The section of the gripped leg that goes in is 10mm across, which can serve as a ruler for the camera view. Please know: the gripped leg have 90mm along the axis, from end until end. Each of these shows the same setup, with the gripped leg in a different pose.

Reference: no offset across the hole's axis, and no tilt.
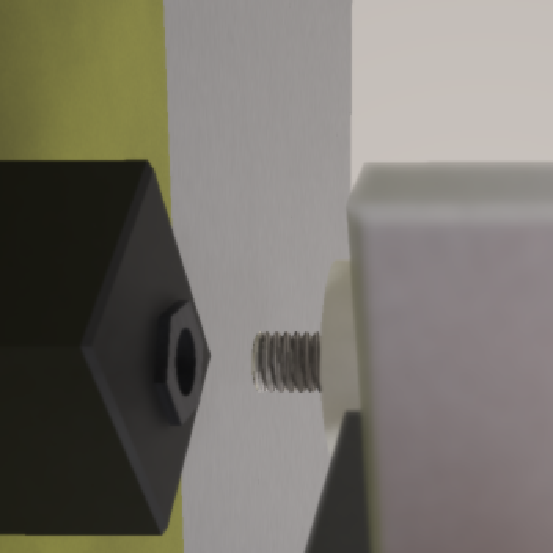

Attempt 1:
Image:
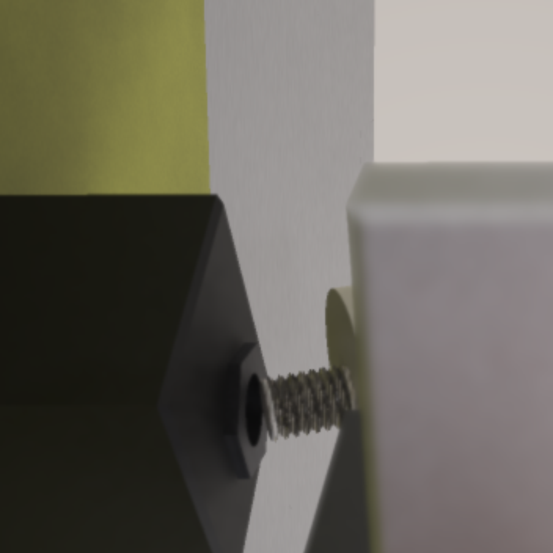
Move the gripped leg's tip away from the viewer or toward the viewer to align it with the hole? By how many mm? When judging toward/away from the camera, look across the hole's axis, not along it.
Away, 0.4 mm

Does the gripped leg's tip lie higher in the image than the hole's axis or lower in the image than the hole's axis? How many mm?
Lower, 0.1 mm

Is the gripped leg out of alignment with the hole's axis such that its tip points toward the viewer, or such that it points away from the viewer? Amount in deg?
Toward, 18 degrees

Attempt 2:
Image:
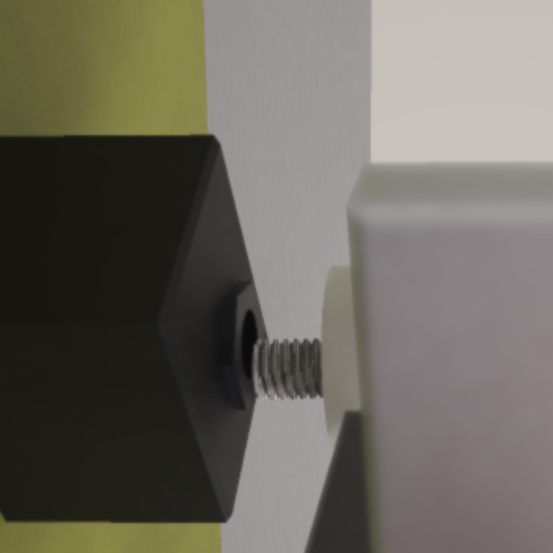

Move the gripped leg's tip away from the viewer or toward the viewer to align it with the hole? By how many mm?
Toward, 4.4 mm

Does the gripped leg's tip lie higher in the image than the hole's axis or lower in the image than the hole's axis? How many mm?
Lower, 4.1 mm

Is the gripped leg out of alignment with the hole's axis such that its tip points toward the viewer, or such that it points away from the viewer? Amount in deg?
0 degrees

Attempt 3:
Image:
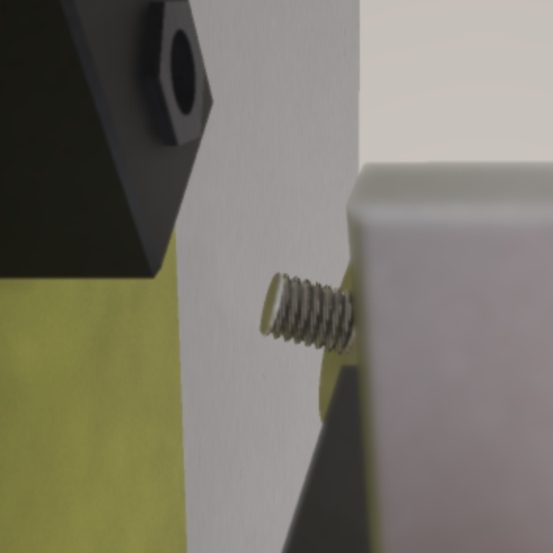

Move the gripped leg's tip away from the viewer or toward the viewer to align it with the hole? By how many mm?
Toward, 11.5 mm

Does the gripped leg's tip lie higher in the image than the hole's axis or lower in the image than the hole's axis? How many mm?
Lower, 31.7 mm

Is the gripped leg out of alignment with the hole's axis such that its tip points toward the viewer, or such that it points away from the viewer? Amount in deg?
Toward, 20 degrees

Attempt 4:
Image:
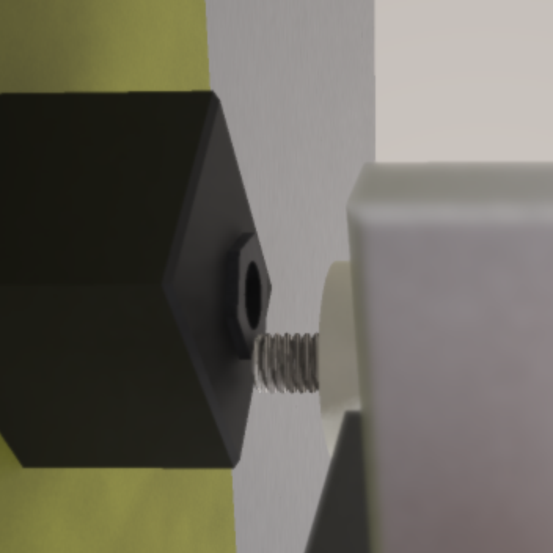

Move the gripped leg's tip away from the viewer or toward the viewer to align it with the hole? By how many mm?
Toward, 0.9 mm

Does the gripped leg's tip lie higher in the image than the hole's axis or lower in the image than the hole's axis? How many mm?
Lower, 10.9 mm

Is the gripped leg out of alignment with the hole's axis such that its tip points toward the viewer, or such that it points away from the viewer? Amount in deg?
Away, 1 degree

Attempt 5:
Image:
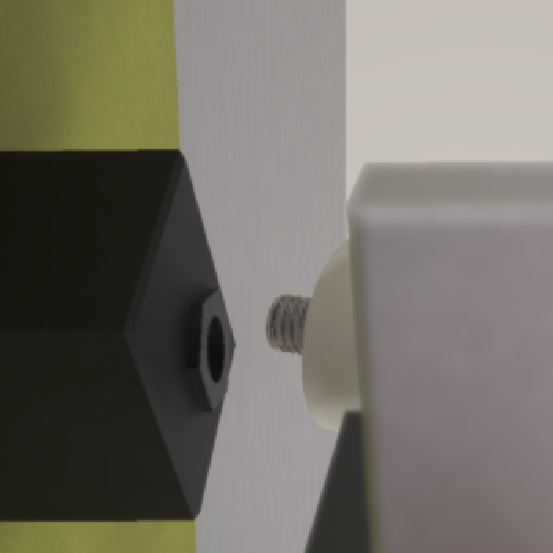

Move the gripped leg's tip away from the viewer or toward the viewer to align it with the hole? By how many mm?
Toward, 8.5 mm

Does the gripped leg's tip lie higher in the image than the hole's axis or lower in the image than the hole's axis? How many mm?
Higher, 4.5 mm

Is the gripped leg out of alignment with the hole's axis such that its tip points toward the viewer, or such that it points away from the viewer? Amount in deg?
Away, 16 degrees

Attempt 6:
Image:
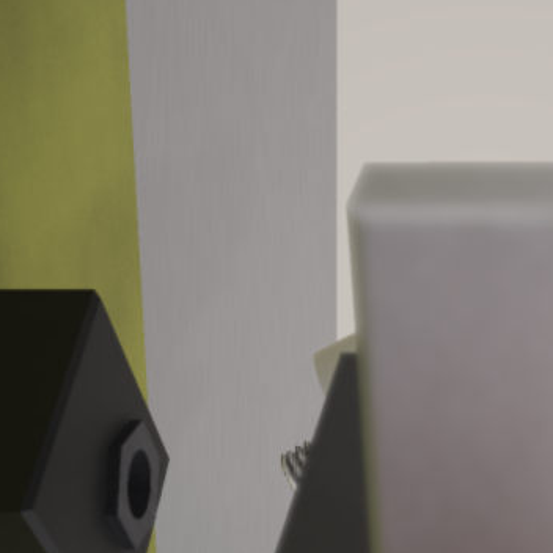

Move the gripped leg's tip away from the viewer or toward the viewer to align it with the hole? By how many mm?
Toward, 1.4 mm

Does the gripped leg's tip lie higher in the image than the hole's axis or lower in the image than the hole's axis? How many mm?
Higher, 0.5 mm

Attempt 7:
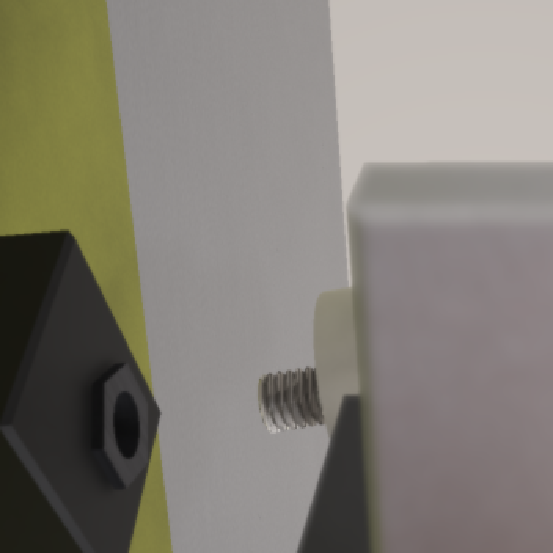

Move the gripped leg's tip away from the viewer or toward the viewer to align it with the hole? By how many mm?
Toward, 2.4 mm

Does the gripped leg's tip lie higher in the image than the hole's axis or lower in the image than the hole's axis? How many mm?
Higher, 1.6 mm

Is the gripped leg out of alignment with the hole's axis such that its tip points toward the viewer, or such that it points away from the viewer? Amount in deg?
Away, 2 degrees
